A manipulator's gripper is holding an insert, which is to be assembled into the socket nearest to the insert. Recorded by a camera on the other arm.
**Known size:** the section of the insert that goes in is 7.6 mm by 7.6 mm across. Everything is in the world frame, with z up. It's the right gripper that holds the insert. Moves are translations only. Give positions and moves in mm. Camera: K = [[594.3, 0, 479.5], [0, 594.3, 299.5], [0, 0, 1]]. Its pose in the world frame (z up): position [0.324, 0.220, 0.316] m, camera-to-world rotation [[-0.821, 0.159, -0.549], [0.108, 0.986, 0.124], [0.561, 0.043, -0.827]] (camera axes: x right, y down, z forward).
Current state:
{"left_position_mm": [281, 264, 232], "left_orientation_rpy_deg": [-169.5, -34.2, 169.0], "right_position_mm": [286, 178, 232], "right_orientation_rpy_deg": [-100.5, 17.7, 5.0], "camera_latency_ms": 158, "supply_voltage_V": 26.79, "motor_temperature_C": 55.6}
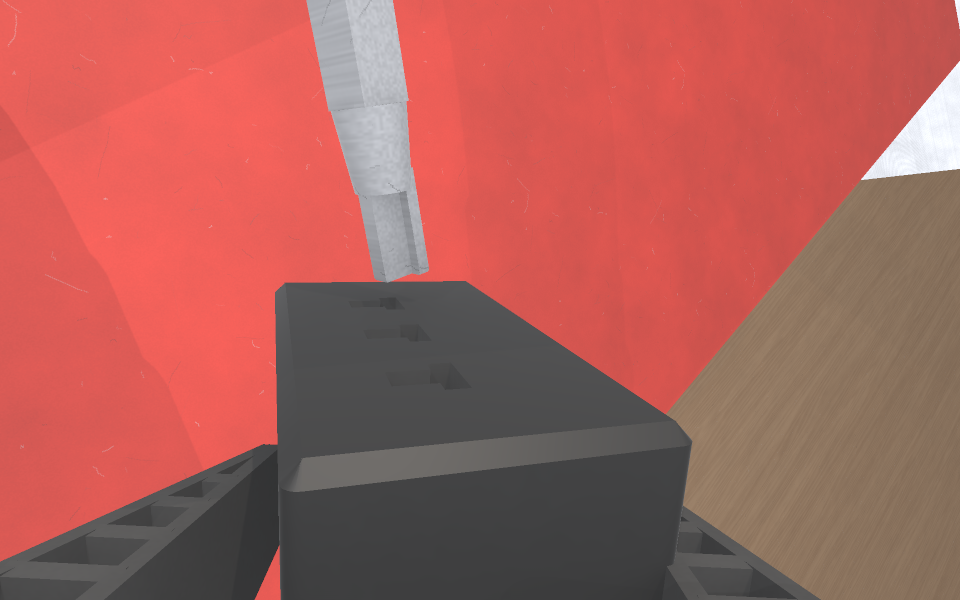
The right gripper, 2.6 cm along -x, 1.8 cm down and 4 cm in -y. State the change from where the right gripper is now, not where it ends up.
[-26, -40, -18]
